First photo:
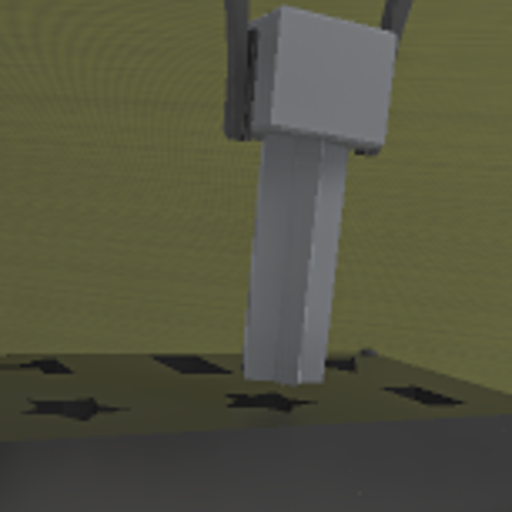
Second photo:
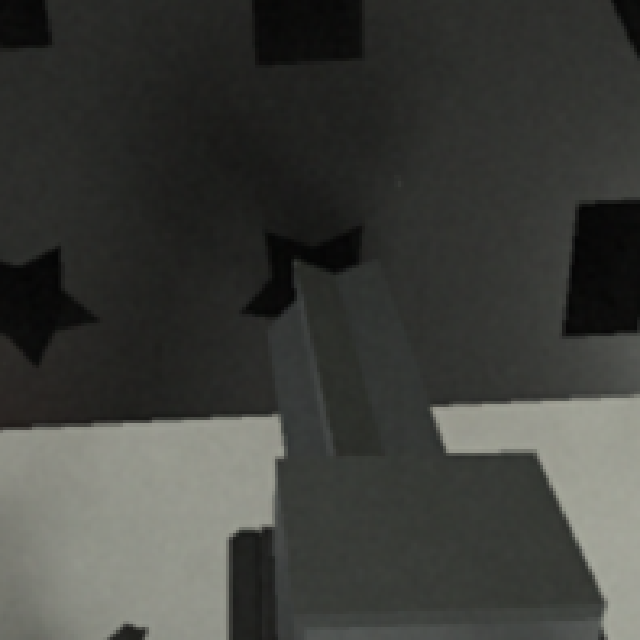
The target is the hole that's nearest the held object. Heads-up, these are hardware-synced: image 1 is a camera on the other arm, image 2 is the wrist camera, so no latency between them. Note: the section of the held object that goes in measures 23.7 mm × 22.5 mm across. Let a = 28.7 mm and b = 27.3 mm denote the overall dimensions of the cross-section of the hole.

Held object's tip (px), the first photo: (278, 377)
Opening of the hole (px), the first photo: (266, 401)
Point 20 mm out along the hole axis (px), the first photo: (270, 329)
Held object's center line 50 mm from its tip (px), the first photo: (297, 192)
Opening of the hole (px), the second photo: (314, 287)
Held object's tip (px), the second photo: (333, 309)
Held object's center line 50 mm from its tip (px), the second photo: (378, 485)
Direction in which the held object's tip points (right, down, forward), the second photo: [-0.05, -0.53, 0.85]
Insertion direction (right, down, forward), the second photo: [-0.01, -0.53, 0.85]
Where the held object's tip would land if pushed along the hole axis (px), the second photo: (330, 291)
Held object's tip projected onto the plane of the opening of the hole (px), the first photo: (277, 401)

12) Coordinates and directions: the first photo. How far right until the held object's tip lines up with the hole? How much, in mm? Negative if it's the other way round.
-3.0

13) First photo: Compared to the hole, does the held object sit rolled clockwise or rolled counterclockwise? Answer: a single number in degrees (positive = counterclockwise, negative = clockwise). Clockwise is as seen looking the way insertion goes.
-4

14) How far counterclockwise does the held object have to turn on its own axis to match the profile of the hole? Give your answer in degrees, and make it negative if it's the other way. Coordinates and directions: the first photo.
4

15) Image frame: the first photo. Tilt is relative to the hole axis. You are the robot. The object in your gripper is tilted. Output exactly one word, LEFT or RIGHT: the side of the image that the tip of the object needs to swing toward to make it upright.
RIGHT

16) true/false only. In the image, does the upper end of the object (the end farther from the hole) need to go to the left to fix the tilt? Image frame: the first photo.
true

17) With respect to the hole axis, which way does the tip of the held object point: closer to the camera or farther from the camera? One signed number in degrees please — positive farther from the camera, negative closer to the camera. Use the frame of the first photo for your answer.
-1

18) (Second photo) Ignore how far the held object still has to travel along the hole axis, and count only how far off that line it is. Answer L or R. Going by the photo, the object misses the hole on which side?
R

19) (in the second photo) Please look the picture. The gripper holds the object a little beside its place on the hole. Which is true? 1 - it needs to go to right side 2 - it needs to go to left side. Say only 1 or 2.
2
